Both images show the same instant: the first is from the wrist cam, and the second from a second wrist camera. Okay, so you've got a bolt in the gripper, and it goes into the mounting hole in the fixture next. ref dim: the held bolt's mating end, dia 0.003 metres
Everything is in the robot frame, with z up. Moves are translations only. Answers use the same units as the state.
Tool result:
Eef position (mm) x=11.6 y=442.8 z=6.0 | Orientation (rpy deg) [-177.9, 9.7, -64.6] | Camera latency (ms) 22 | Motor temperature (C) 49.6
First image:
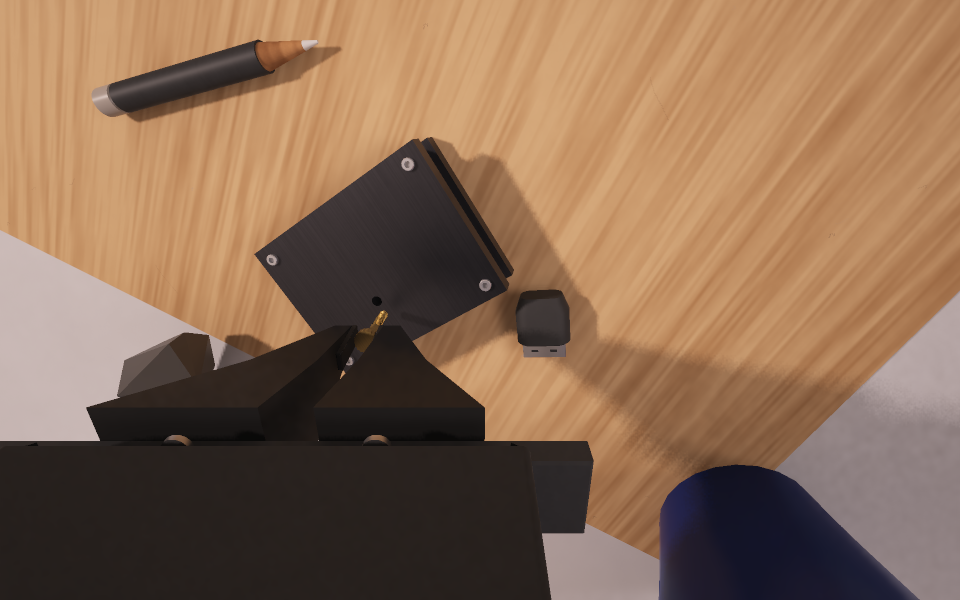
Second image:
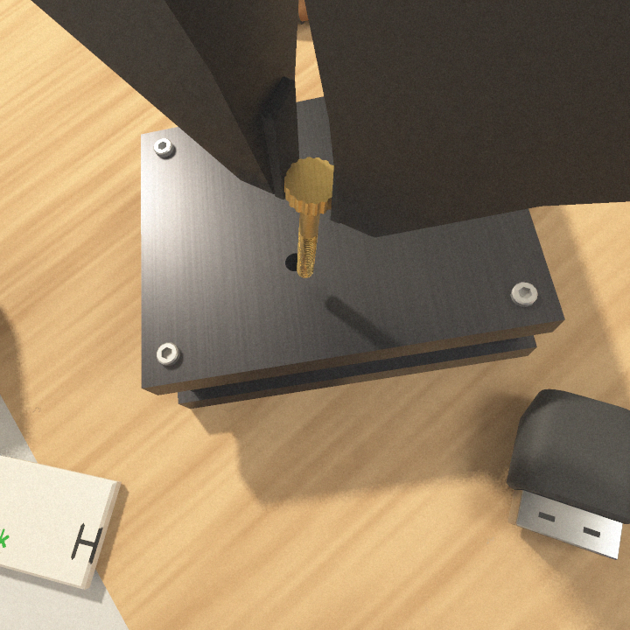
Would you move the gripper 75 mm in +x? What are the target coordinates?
x=86.6 y=442.8 z=6.0
